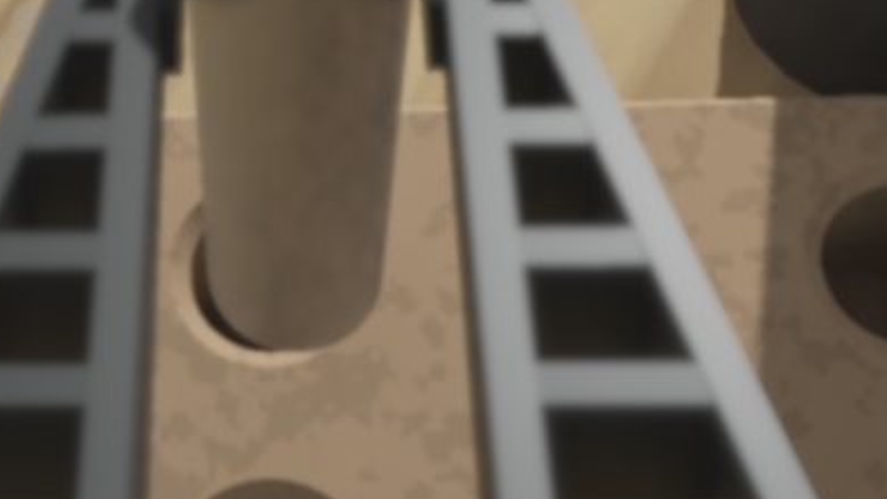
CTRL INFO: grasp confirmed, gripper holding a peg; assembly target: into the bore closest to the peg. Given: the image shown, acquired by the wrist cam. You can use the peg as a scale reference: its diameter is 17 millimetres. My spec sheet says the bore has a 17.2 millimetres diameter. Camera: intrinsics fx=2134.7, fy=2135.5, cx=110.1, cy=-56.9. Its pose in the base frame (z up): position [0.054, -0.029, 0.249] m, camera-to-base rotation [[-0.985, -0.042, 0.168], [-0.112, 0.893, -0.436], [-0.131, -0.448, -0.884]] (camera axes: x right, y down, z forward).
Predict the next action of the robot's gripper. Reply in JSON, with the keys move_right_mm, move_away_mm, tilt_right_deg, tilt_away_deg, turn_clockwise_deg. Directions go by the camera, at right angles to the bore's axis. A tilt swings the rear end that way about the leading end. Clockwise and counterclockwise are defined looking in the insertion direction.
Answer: {"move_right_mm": -2.5, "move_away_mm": 6.1, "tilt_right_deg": -4, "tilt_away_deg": -4, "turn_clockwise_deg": 0}

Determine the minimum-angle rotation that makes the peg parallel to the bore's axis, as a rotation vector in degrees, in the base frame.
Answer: [-5, 3, 0]

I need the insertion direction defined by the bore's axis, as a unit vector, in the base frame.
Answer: [0.00, 0.00, -1.00]

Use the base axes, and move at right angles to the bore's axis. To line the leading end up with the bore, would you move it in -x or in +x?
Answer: +x

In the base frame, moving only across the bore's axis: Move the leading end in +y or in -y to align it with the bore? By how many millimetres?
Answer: -y, 5 mm

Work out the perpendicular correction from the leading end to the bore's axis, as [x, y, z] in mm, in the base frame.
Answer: [3.9, -5.2, 0.0]

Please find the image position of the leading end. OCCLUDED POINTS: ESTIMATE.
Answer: (295, 277)

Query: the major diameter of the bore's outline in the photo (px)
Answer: 163 px

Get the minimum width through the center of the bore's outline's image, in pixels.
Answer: 155 px

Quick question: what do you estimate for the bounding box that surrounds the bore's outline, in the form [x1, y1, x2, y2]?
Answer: [188, 191, 349, 347]

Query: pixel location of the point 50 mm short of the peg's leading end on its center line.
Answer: (299, 31)

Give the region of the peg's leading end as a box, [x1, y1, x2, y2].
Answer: [229, 216, 361, 339]

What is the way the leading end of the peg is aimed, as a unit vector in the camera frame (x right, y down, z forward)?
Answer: [0.07, 0.52, 0.85]

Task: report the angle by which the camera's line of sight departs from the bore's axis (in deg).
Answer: 18°

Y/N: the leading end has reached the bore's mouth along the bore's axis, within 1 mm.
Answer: No

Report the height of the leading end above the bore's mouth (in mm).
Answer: 14 mm

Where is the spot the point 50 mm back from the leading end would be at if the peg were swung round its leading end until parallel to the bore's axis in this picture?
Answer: (259, 77)

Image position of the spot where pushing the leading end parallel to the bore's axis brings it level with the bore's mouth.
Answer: (302, 318)
